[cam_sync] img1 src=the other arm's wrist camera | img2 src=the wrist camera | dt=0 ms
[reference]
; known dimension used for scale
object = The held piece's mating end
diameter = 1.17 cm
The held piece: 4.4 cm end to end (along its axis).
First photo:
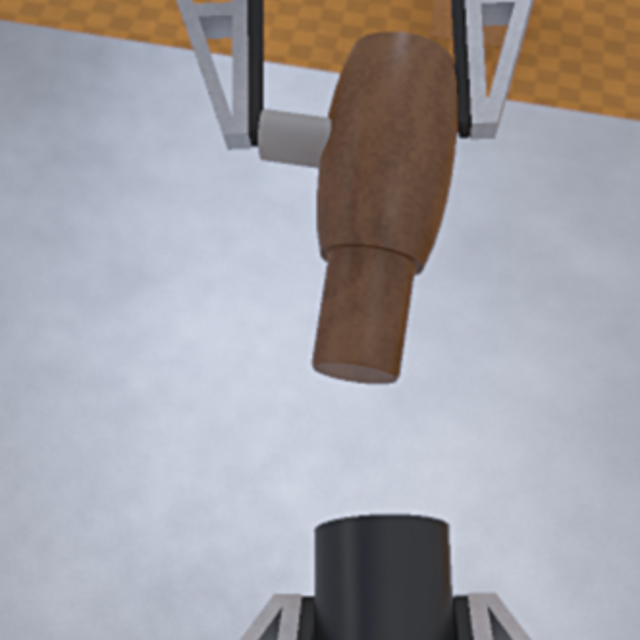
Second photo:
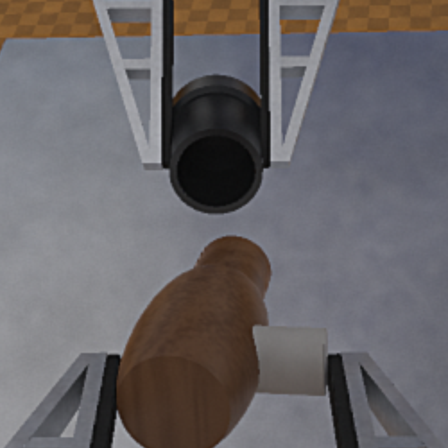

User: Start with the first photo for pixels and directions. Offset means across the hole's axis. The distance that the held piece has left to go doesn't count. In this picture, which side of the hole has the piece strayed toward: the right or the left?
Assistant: It has strayed toward the left.

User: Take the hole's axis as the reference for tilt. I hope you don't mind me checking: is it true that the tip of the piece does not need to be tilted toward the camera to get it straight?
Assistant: No

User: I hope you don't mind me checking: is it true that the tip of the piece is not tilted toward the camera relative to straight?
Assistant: Yes

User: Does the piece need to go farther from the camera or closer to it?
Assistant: Closer to the camera, by 6.8 mm.

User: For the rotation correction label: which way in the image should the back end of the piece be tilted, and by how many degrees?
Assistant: Left, 10°
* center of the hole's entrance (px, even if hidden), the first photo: (381, 528)
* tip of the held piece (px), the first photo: (354, 374)
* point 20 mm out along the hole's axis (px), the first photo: (376, 370)
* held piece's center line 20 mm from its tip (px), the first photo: (376, 228)
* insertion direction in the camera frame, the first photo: [0.03, 0.96, -0.28]
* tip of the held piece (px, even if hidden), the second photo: (234, 269)
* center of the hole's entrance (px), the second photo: (216, 172)
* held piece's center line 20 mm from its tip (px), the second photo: (211, 322)
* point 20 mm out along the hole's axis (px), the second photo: (215, 225)
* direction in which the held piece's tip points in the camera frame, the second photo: [0.17, -0.33, 0.93]
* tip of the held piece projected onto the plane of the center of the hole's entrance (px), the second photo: (233, 207)
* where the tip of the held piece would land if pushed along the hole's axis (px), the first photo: (359, 541)
